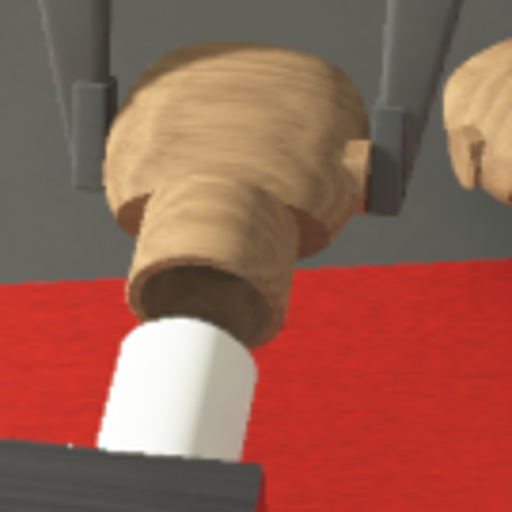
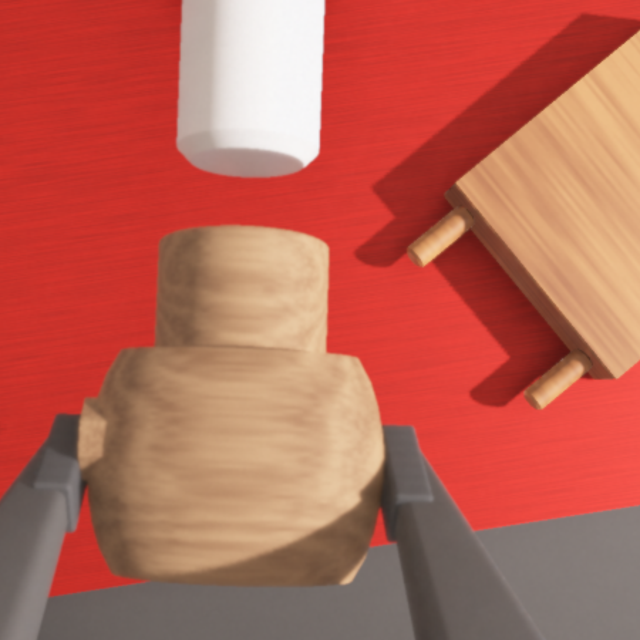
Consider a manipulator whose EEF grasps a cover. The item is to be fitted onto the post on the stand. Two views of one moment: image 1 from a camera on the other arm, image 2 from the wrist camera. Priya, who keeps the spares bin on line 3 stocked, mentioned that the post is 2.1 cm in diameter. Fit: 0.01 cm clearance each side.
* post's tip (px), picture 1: [191, 355]
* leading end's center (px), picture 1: [205, 307]
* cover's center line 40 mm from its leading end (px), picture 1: [244, 121]
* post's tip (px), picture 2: [247, 163]
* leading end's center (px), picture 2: [243, 246]
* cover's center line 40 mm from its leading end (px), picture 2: [234, 512]
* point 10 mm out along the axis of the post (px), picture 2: [244, 230]
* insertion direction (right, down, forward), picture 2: [0.04, -1.00, 0.00]
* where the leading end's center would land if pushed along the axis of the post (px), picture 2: [246, 167]
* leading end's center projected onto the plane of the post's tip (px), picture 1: [192, 365]
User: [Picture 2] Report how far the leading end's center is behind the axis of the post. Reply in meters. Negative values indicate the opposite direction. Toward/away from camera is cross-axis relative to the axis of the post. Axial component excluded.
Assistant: 0.0023
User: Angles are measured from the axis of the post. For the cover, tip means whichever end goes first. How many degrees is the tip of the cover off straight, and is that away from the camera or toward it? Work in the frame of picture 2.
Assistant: 3°, away from the camera
